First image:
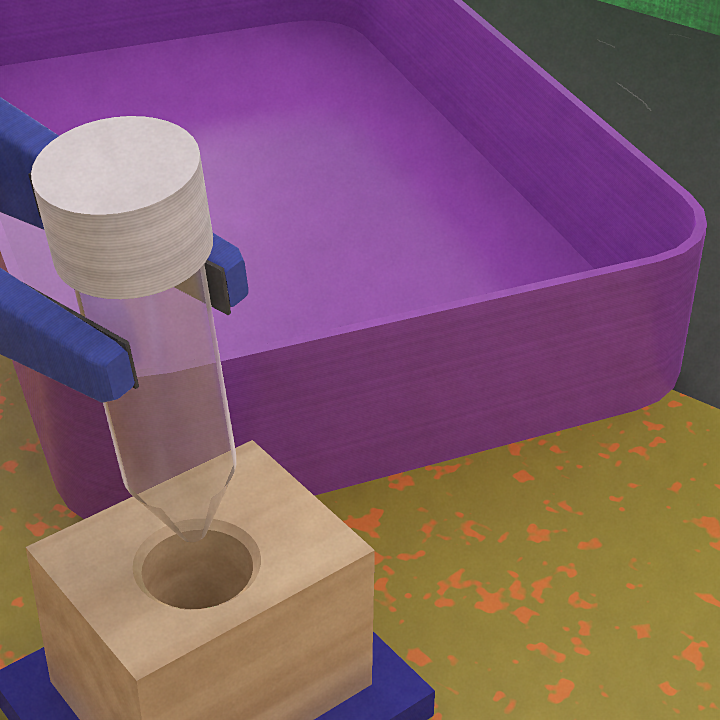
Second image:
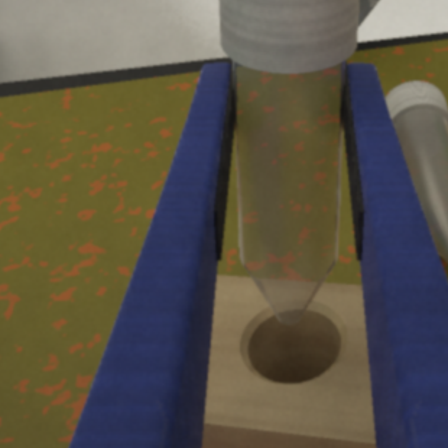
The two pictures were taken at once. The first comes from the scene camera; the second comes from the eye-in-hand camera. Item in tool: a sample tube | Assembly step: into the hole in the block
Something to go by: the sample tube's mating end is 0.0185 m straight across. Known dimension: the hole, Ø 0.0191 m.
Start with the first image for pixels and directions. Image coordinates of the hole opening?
(197, 562)
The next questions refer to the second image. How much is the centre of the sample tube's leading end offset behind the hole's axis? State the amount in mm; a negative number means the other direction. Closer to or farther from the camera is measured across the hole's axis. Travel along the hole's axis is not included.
-0.3
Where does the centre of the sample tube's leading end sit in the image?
(288, 316)
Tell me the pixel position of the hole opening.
(293, 339)
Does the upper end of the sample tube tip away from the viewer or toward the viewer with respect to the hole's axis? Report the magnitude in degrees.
0°
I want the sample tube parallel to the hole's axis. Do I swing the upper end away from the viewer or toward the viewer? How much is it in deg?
0°
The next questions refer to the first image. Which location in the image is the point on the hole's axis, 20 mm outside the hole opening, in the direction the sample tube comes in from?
(189, 474)
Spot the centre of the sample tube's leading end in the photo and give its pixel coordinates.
(193, 531)
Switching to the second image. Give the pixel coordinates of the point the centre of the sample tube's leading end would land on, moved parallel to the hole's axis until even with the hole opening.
(293, 340)
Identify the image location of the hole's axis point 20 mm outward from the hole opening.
(280, 266)
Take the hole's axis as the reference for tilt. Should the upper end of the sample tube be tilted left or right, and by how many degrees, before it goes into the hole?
Left, 7 degrees
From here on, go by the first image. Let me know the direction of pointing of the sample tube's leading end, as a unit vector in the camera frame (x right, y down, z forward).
[0.05, 0.73, 0.68]
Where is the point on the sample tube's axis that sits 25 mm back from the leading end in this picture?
(171, 428)
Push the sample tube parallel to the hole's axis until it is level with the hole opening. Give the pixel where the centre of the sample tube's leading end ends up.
(195, 561)
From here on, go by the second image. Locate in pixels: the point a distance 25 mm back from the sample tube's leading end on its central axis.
(288, 216)
